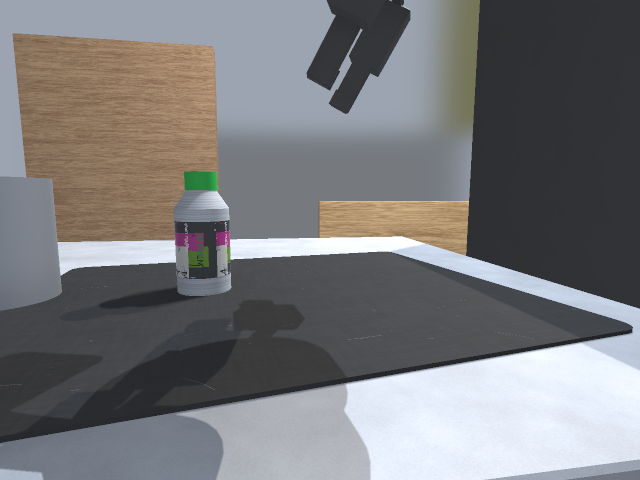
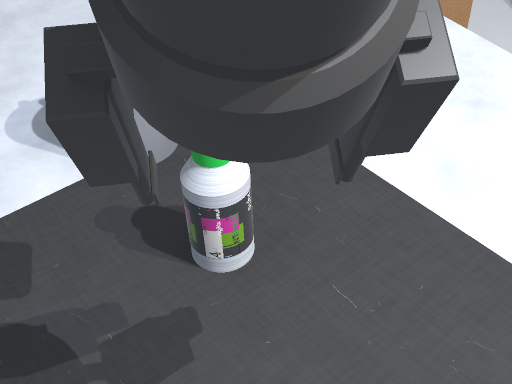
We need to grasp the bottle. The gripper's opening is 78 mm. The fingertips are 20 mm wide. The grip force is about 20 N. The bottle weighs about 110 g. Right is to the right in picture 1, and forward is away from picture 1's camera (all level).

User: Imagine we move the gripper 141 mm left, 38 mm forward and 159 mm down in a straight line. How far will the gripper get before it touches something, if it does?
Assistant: About 146 mm
